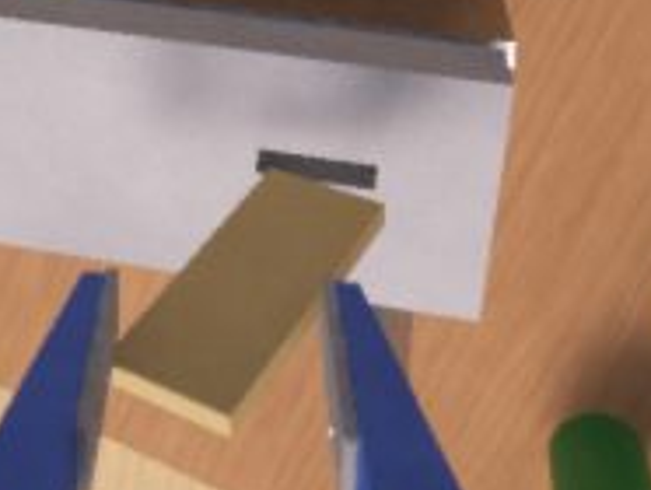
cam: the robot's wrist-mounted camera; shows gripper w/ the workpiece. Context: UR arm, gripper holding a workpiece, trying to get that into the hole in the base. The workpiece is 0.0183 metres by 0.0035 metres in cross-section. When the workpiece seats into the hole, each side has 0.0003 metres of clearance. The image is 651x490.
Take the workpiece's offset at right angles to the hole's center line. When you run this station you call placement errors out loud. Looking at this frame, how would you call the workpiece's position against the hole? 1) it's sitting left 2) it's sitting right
2
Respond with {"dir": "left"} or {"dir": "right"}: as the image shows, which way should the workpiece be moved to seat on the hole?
{"dir": "left"}
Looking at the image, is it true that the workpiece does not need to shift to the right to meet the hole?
Yes
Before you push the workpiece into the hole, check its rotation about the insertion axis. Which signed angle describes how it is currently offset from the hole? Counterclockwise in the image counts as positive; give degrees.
+3.7°
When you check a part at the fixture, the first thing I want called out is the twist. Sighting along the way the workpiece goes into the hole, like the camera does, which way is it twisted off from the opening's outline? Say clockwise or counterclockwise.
counterclockwise
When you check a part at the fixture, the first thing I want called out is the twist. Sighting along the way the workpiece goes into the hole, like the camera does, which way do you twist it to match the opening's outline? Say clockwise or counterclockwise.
clockwise
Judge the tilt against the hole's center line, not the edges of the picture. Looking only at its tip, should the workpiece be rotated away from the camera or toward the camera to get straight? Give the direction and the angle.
Away from the camera, 19.6°
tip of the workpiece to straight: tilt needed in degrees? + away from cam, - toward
+19.6°
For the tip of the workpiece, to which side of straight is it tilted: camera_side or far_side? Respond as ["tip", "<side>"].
["tip", "camera_side"]
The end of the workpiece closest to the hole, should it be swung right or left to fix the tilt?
It should be swung left.
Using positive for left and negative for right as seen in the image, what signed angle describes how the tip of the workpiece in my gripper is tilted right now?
-20.2°
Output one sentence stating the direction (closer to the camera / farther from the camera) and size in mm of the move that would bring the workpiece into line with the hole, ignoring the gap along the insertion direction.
Move it 3.7 mm farther from the camera.
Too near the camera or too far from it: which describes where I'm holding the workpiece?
Too near the camera.
